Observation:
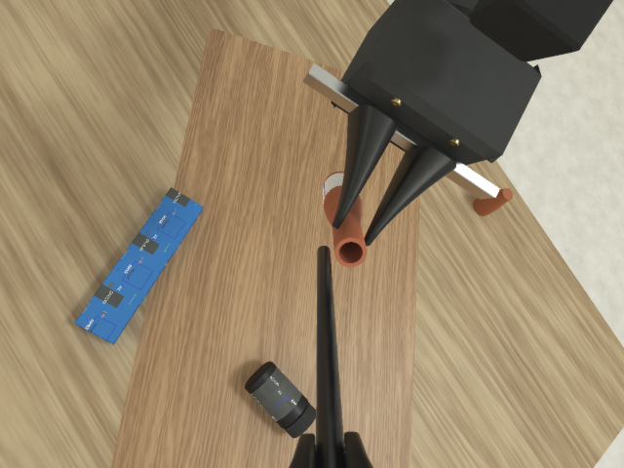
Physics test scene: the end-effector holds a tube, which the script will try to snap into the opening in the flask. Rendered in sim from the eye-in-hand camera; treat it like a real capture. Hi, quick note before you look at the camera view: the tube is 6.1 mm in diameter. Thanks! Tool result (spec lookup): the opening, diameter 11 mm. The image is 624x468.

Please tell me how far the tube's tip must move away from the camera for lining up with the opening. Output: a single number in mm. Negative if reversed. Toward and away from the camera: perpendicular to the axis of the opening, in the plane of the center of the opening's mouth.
+3.2

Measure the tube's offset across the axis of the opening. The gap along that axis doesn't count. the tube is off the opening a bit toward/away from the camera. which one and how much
toward, 3.2 mm

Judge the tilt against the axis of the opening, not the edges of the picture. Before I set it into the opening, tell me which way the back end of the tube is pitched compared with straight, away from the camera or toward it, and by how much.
Toward the camera by 5.4°

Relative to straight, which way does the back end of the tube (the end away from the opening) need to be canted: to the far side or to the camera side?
Far side

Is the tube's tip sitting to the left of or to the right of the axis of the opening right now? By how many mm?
left, 12.2 mm

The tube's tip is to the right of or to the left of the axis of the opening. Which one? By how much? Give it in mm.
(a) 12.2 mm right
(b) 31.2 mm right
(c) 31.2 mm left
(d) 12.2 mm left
d
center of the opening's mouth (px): (350, 252)
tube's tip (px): (323, 251)
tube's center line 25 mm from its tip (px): (324, 273)
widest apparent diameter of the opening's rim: 24 px
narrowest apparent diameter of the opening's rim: 21 px
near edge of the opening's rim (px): (349, 242)
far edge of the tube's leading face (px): (324, 257)
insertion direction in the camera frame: [0.00, -0.40, 0.92]
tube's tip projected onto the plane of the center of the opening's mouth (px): (323, 249)
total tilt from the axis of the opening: 5.4°
